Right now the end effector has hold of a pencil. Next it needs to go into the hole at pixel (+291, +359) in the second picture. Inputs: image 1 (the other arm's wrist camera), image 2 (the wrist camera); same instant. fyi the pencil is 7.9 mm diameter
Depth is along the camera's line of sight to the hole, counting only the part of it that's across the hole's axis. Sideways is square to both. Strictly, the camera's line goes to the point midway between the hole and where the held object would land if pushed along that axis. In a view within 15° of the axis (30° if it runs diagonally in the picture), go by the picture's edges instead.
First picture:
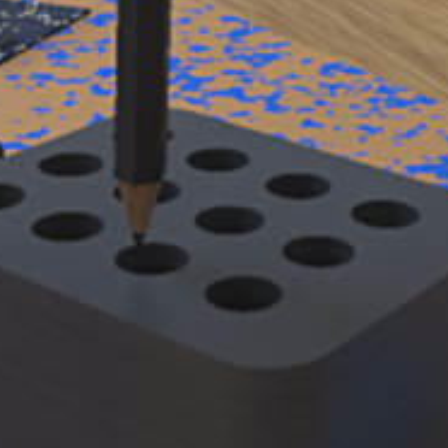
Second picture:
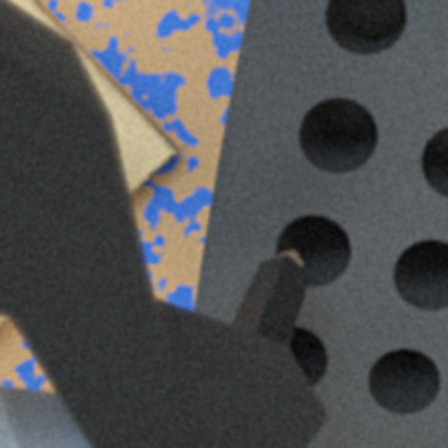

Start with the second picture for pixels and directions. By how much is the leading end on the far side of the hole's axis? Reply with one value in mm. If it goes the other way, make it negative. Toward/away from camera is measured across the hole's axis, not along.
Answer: -18

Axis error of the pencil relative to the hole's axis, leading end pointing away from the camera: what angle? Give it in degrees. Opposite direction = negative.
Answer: -3.8

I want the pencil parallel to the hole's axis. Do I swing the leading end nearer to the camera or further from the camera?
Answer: further

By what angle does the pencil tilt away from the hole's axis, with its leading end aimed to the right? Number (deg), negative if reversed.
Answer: +0.5

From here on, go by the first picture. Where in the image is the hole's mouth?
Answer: (243, 293)

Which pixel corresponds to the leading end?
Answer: (138, 247)

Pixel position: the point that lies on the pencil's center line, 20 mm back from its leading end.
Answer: (141, 123)

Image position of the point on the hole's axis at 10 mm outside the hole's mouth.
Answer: (244, 229)

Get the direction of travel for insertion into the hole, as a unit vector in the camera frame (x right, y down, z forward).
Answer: [-0.03, 0.95, 0.32]

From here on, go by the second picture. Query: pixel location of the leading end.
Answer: (294, 251)

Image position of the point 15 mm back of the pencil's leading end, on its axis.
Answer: (279, 288)

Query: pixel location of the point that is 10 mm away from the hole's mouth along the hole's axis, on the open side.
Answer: (284, 385)

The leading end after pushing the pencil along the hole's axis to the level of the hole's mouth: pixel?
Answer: (295, 246)

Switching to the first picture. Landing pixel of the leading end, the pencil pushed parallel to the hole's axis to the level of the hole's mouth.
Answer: (138, 264)
